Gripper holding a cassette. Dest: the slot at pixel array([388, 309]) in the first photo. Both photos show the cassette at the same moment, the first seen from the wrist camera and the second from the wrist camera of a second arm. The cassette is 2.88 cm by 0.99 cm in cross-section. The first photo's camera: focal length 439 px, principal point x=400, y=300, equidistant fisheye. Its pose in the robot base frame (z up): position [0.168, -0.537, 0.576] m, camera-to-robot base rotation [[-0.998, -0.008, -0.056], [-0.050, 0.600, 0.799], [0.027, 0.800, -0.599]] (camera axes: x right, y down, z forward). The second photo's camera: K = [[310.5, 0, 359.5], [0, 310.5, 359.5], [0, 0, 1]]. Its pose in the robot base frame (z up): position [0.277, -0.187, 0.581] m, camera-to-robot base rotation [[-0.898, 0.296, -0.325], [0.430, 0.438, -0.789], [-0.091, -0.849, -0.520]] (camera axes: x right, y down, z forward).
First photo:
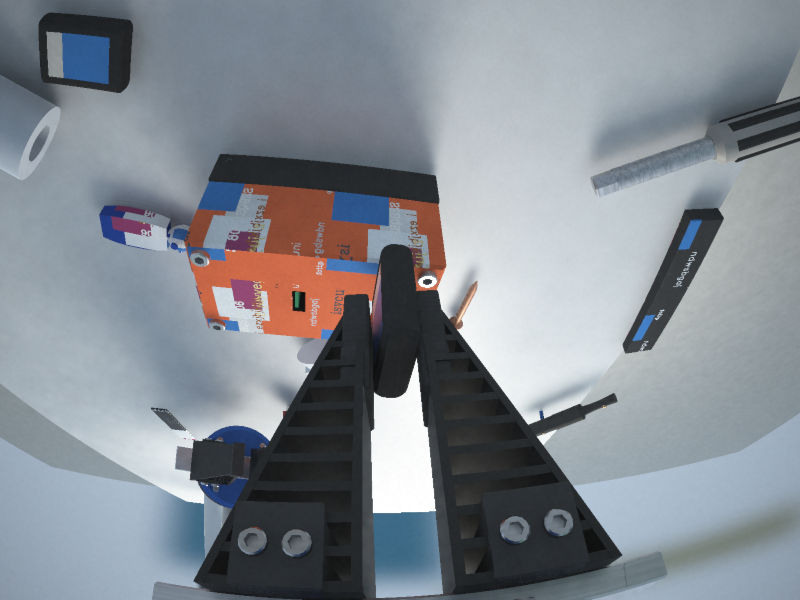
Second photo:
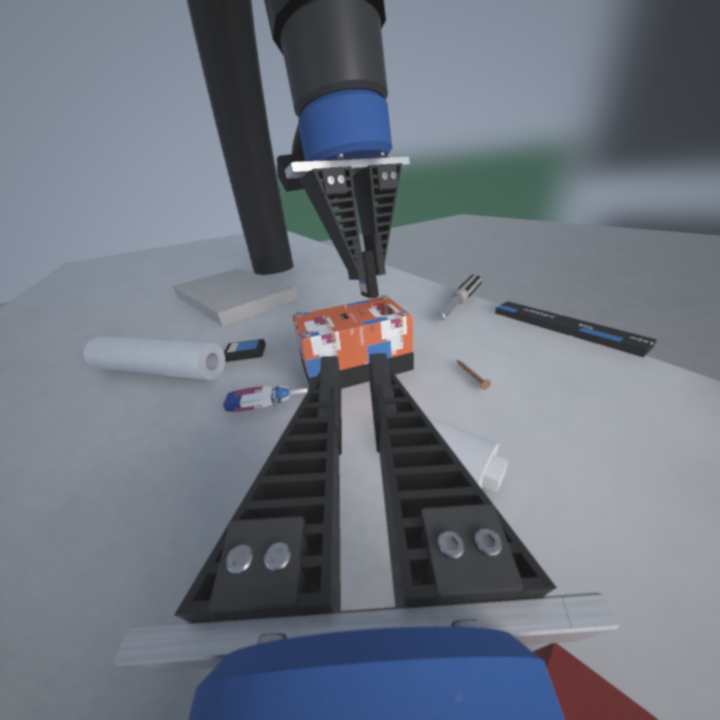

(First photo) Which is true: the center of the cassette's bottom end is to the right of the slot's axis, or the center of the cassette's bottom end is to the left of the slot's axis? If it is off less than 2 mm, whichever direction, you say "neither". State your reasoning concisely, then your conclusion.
Leading end at x=390, y=278, slot at x=388, y=309
Gap along the axis ≈ 3.7 mm
Pushed straight in, it lands at x=390, y=269
Its miss has a component of 3.0 px to the right
Scale that way ≈ 2.83 px/mm
Offset = 3.0 / 2.83 = 1.1 mm
Answer: neither
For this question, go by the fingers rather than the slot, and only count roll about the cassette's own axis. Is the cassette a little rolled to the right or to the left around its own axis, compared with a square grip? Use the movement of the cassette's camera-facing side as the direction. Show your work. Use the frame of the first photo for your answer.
Across its leading end, its midline runs from x=379, y=277 to x=402, y=279
Square in the fingers, that would run from x=379, y=278 to x=402, y=277
So it's rolled about 11° to the right
Answer: right
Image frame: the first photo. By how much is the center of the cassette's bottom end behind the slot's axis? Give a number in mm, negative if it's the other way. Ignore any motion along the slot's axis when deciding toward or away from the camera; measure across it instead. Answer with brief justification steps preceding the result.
The first photo: leading end at x=390, y=278, slot at x=388, y=309
The second photo: leading end at x=369, y=296, slot at x=382, y=308
Let g be the gap along the axis, d the offset away from the first photo's camera, and s the offset to the right in the first photo
s ≈ 1.1 mm
In the first photo it looks -10.3 mm out along the axis: 0.81 g + 0.58 d = -10.3
In the second photo it looks 11.1 mm out along the axis: 0.93 g - 0.33 d + 0.19 s = 11.1
Solving: g = 3.6 mm, d = -22.8 mm
Answer: -22.8
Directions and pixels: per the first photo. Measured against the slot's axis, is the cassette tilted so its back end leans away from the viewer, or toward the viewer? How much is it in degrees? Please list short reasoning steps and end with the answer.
If it were straight, the cassette would be seen about 50° from end-on
It's seen about 39° from end-on
Its back end leans 50 - 39 = 11° toward the viewer, so its leading end points away from the viewer
Answer: 11° toward
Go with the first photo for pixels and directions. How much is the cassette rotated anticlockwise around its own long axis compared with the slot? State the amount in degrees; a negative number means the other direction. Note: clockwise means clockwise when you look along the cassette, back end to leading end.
0
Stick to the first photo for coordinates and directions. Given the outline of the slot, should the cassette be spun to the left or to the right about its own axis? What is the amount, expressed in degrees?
0°
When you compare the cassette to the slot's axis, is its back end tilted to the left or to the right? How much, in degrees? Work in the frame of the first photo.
1° right
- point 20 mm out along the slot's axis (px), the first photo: x=389, y=356
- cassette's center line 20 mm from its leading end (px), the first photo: x=393, y=320
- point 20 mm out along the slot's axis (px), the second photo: x=381, y=284
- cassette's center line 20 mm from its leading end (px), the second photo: x=366, y=273
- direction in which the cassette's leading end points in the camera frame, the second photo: [0.16, 0.92, 0.35]
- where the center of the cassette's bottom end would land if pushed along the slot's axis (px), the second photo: x=370, y=300
